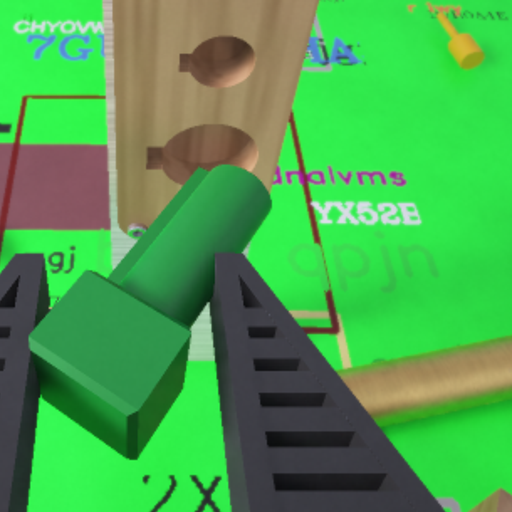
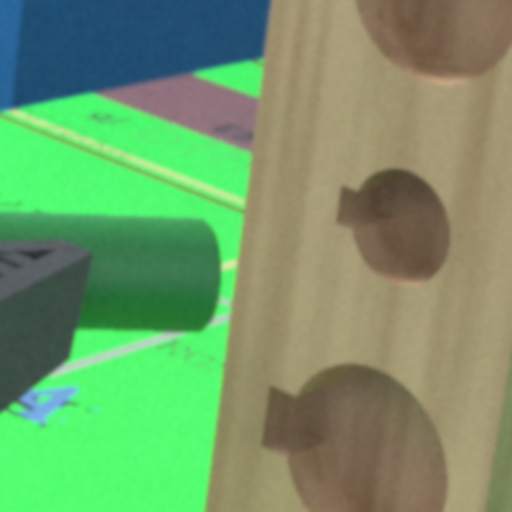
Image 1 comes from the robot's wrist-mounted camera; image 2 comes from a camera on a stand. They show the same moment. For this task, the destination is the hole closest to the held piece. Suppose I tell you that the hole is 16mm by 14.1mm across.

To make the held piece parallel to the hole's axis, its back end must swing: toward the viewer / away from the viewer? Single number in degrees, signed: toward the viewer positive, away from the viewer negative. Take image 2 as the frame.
30
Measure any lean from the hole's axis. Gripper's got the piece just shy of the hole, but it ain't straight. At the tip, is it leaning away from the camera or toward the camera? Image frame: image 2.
Toward
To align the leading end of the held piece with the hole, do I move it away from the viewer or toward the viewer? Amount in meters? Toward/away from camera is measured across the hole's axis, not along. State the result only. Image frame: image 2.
away, 0.0006 m
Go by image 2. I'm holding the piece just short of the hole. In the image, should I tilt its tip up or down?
Up
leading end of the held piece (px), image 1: (241, 190)
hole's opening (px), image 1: (222, 62)
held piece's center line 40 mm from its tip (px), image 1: (105, 371)
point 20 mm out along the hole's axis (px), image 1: (231, 130)
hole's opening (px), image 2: (399, 227)
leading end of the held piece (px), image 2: (206, 275)
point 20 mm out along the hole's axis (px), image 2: (296, 259)
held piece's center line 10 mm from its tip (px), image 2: (115, 272)
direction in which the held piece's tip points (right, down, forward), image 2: [0.97, 0.05, 0.23]
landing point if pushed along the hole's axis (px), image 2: (400, 215)
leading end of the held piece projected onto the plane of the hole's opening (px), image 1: (221, 57)
